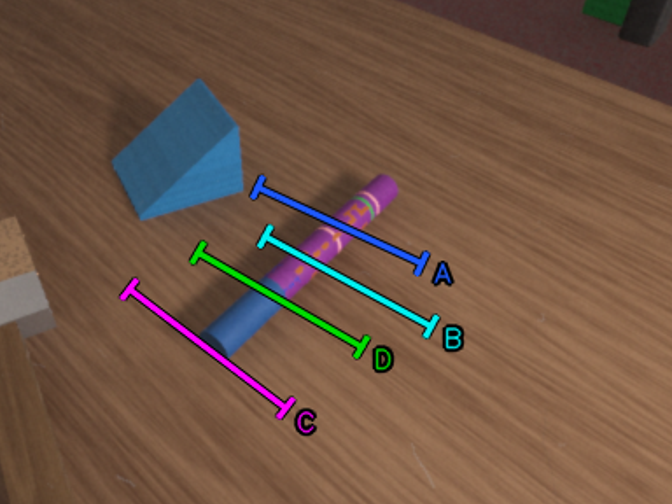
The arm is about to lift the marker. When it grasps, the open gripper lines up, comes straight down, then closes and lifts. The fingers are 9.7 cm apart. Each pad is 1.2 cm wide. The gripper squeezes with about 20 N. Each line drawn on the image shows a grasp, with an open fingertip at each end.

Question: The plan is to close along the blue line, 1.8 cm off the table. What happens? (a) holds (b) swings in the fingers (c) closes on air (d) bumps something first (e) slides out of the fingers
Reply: c
